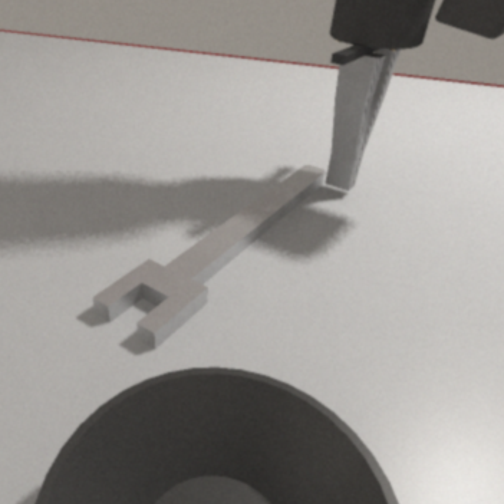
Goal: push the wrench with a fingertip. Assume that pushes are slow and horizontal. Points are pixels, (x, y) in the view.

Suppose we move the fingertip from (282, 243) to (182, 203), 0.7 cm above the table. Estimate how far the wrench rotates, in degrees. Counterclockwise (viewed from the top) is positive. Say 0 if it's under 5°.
31
